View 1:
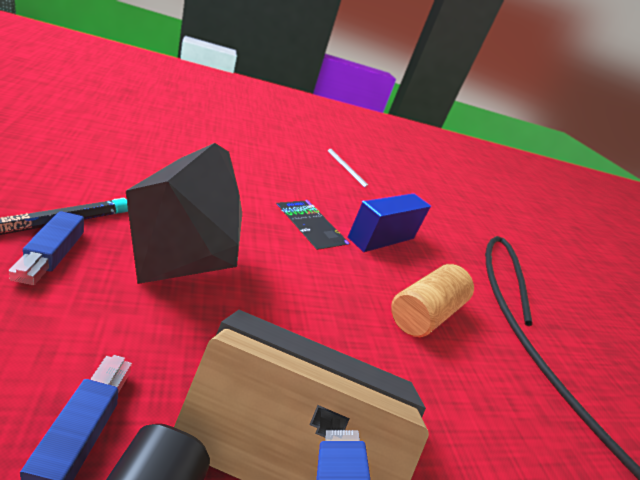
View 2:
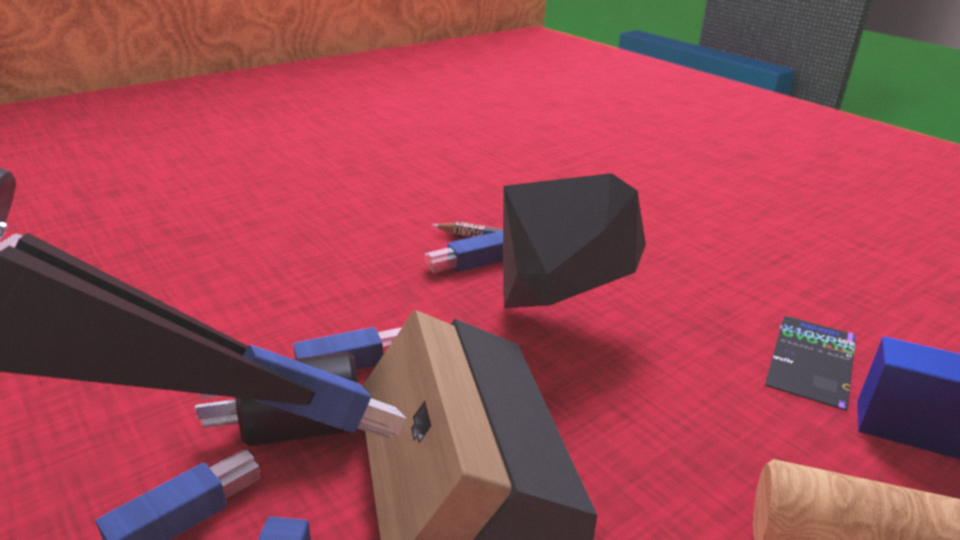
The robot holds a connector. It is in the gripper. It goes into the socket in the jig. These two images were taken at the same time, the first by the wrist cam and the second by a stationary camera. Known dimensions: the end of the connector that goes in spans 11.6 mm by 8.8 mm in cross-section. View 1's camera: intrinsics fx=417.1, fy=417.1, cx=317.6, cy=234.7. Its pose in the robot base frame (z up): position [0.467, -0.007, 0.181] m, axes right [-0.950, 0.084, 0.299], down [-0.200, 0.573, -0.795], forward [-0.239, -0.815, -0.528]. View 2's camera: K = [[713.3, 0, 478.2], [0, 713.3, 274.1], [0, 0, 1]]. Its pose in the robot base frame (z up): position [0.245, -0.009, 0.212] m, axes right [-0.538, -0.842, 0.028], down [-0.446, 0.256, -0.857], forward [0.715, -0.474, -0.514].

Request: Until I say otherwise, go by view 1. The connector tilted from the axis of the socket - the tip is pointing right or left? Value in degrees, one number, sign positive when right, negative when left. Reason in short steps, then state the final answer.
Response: Tip at [342, 439]
20 mm back along its center line: [343, 468]
If it were straight, that would be at [343, 469]
The difference has a component of 0.5 px left
At about 3.21 px/mm, that's 0.5 / 3.21 = 0.2 mm
Its rear end leans asin(0.2 / 20) = 1° that way, so its tip points right
Answer: 1
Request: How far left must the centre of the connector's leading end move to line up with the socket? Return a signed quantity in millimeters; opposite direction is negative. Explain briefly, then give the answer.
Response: Tip at [342, 439], socket at [329, 421]
Gap along the axis ≈ 10.9 mm
Pushed straight in, it lands at [341, 426]
Its miss has a component of 12.4 px right
Scale that way ≈ 2.59 px/mm
Offset = 12.4 / 2.59 = 4.8 mm
Answer: 4.8
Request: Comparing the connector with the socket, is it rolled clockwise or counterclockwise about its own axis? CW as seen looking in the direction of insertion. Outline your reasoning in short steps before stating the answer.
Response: Across its tip, its midline runs from [326, 439] to [358, 439]
Matched to the socket, that would run from [327, 432] to [357, 446]
So it's rolled about 24° counterclockwise
Answer: Counterclockwise
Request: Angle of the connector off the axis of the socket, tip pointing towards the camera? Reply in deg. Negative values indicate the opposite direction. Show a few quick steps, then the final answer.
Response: Tip at [342, 439]
20 mm back along its center line: [343, 468]
If it were straight, that would be at [343, 469]
The difference has a component of 1.2 px closer to the camera
At about 3.24 px/mm, that's 1.2 / 3.24 = 0.4 mm
Its rear end leans asin(0.4 / 20) = 1° that way, so its tip points farther from the camera
Answer: -1
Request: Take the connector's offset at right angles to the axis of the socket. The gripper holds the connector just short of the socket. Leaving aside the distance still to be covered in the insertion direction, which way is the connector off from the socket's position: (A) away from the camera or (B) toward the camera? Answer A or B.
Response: A
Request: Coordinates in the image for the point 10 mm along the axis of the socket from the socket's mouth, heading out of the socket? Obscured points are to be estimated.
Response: [329, 433]
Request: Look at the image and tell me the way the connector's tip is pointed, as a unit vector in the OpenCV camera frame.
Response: [0.05, 0.04, 1.00]
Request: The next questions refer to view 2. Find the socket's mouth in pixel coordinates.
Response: [422, 421]
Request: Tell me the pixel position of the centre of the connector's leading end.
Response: [397, 421]
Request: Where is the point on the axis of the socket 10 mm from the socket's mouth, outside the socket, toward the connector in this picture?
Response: [397, 413]
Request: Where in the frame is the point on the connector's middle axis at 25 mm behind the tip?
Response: [329, 398]
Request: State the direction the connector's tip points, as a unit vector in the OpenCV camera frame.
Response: [0.81, 0.39, 0.44]
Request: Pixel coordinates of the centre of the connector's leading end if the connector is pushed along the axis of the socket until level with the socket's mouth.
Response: [424, 430]
